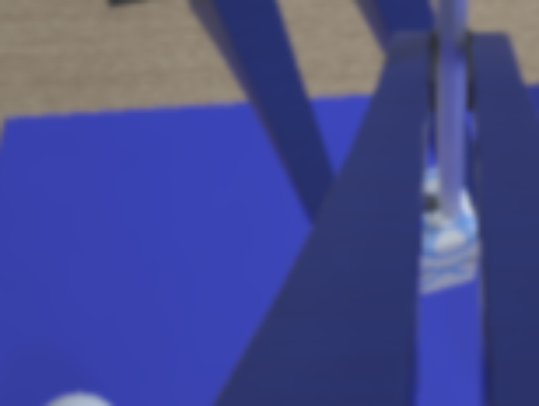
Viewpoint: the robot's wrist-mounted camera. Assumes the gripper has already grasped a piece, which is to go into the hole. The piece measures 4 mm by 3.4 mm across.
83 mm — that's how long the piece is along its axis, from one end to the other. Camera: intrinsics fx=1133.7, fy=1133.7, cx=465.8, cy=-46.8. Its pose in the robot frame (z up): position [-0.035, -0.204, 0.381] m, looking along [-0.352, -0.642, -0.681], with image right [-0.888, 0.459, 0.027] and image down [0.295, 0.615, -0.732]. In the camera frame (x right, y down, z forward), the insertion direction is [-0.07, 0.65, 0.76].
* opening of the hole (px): (429, 203)
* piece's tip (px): (450, 210)
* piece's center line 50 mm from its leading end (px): (451, 31)
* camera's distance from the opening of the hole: 19.1 cm
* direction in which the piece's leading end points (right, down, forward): [-0.01, 0.63, 0.77]
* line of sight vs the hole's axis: 28.3°
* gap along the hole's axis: 2 mm
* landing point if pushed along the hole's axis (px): (449, 216)
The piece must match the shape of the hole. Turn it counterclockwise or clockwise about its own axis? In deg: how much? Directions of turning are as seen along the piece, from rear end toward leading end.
Can't tell exactly from this view: probably between 3.0° clockwise and 35.0° counterclockwise. A closer look or another angle would help.
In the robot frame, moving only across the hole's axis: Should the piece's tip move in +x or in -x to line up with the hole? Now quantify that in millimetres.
+x, 2 mm
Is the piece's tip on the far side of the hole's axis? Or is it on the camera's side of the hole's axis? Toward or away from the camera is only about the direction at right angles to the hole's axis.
camera's side
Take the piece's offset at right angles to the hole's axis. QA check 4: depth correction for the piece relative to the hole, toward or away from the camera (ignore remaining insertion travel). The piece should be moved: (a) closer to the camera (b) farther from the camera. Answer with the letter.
b
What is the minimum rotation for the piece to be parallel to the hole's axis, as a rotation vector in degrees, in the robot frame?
[0, -4, 0]
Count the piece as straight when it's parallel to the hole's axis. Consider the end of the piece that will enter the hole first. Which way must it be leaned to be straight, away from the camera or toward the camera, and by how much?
Toward the camera, 1.6°
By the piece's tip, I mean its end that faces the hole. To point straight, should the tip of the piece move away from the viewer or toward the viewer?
toward
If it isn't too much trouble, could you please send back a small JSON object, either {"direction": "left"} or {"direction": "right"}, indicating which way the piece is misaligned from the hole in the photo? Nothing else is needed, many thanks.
{"direction": "right"}
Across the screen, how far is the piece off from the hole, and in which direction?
4 mm to the right
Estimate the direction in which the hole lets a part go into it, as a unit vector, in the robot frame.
[-0.01, -0.12, -0.99]
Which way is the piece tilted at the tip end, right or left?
Right
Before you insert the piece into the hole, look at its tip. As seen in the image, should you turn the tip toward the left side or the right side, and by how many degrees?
The left side, 3.4 degrees
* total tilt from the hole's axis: 3.7°
